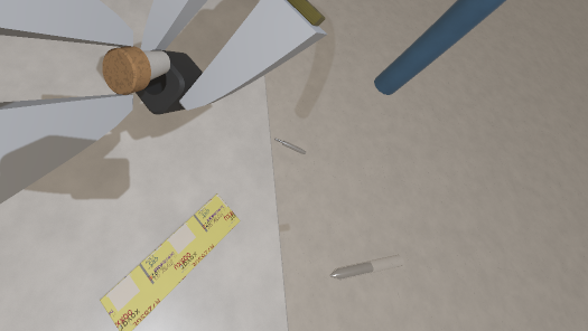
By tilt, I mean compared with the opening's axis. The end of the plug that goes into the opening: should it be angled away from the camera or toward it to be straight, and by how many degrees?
Away from the camera, 8°
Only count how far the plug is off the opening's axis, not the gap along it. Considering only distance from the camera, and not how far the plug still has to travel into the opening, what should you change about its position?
Move it farther from the camera
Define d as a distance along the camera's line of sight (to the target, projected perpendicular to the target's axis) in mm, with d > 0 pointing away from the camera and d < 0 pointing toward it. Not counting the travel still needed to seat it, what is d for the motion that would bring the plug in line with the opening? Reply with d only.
6.1
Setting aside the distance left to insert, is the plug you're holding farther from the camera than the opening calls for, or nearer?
Nearer
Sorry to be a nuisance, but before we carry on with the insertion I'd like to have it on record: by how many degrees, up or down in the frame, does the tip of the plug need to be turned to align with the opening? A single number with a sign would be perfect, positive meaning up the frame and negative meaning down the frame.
-11°
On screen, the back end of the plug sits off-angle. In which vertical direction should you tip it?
Up
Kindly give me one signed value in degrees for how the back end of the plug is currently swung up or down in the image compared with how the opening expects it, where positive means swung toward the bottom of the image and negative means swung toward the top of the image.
+11°
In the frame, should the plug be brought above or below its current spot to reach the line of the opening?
Below
